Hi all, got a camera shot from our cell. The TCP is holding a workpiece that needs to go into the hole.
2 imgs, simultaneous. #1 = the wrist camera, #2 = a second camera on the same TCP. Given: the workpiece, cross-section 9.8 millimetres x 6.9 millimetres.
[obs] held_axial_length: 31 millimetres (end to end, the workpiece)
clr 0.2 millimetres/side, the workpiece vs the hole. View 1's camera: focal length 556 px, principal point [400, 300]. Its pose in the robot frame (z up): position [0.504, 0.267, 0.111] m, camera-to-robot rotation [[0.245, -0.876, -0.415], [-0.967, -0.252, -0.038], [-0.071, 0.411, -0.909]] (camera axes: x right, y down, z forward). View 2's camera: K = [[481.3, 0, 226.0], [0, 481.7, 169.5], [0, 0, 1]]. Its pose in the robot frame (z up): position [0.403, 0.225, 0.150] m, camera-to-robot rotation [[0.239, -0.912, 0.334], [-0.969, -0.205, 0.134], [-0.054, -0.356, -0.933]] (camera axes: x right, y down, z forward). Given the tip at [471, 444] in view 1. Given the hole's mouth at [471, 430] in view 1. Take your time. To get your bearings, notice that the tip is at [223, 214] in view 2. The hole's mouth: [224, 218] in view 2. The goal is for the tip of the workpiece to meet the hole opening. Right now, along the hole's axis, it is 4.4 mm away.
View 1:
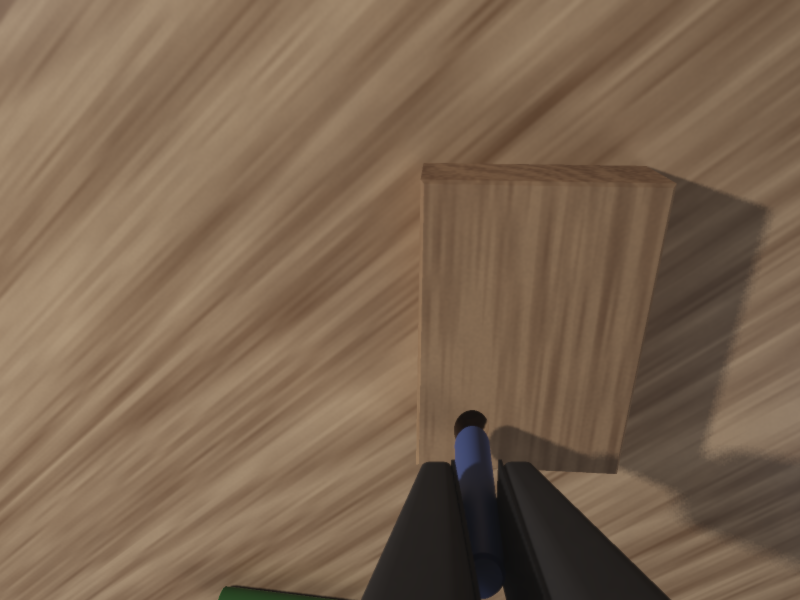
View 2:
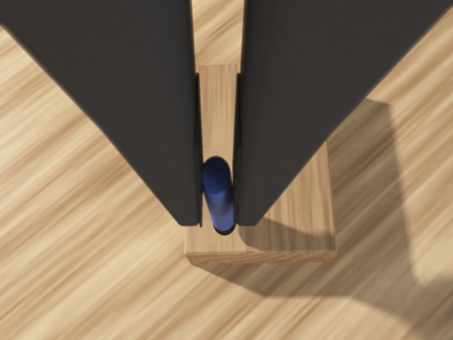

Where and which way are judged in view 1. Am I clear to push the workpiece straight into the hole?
Yes. It's lined up and straight, so guide it straight in.
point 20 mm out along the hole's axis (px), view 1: [476, 501]
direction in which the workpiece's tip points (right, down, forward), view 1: [0.07, -0.41, 0.91]
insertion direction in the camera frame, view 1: [0.07, -0.41, 0.91]
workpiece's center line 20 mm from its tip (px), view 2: [218, 191]
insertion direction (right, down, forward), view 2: [0.05, 0.36, 0.93]
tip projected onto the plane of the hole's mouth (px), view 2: [224, 218]
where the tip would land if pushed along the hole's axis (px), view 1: [470, 430]
